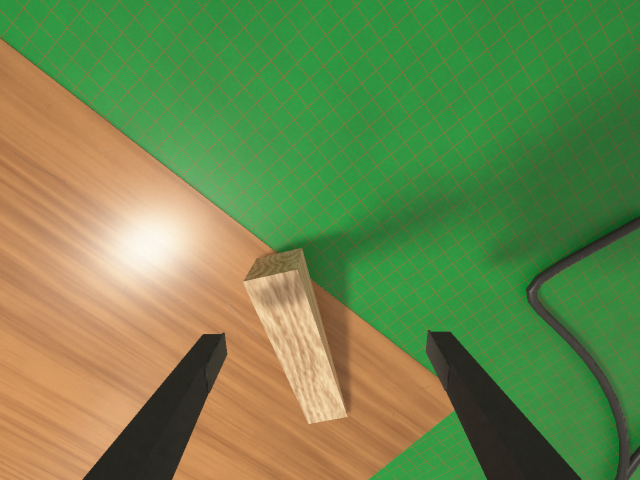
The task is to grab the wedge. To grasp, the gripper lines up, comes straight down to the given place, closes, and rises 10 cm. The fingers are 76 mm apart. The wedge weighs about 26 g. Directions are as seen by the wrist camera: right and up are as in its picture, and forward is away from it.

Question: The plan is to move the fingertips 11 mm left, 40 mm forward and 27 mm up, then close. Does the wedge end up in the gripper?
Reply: Yes.

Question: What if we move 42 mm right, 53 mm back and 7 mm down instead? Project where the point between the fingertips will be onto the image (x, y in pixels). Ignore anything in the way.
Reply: (534, 464)

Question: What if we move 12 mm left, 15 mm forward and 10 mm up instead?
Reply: (297, 308)

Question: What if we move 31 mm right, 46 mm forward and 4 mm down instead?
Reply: (383, 320)

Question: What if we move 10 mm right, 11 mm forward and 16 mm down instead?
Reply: (350, 371)

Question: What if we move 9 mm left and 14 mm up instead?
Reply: (303, 304)

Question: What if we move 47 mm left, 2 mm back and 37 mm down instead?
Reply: (200, 443)

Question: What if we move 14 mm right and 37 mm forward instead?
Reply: (352, 316)
